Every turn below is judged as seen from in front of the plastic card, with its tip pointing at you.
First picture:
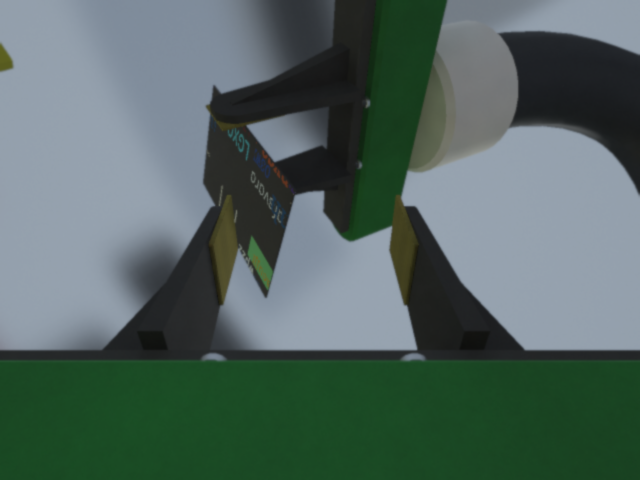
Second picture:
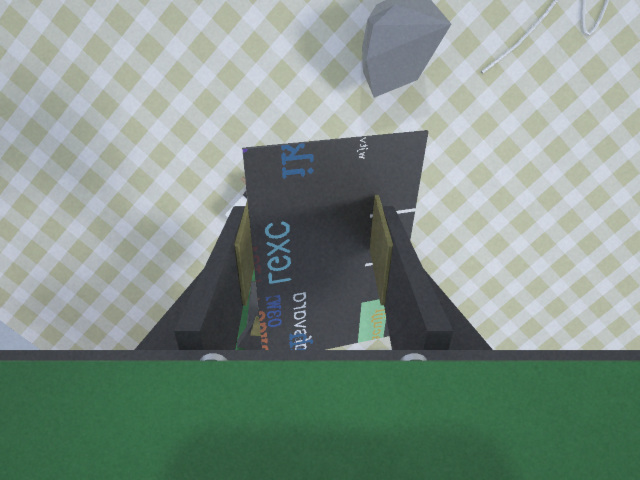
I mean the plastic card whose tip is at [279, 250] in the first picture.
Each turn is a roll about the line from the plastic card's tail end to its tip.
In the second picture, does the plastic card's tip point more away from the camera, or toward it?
away

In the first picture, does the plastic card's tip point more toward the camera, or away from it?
toward

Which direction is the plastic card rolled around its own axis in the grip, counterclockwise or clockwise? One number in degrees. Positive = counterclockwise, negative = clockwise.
-15
